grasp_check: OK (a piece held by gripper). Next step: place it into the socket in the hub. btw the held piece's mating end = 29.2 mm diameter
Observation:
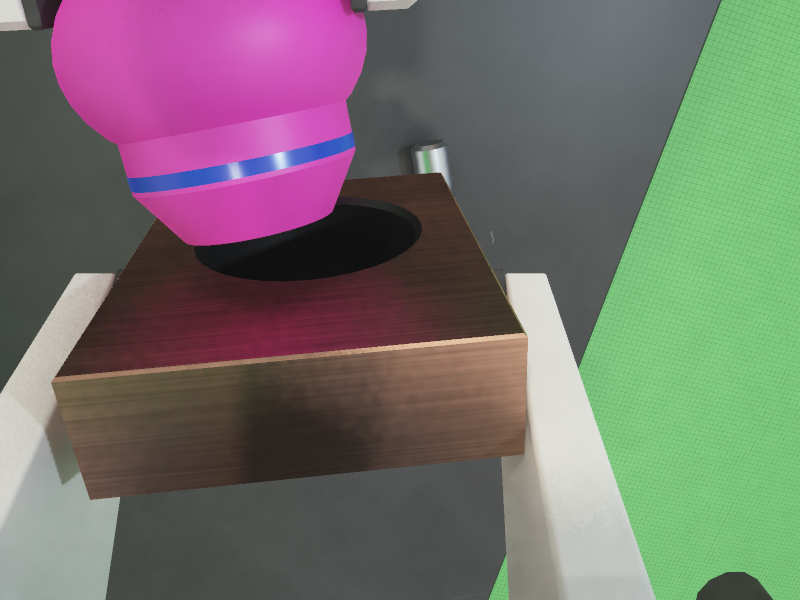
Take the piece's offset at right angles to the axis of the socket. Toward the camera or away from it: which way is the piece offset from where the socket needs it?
Toward
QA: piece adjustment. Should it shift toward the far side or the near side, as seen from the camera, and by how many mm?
Far side, 7.2 mm
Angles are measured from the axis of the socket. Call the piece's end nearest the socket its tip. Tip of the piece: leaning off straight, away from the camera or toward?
Toward
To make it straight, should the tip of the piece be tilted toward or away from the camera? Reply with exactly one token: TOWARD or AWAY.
AWAY
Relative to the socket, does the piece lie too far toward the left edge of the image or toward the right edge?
It lies too far toward the left edge.
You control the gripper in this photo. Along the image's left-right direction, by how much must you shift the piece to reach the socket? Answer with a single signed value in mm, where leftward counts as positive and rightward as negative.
-6.7 mm
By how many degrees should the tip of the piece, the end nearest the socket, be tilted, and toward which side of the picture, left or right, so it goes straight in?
5° to the left
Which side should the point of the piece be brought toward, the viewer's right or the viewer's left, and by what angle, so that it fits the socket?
The viewer's left, 5°
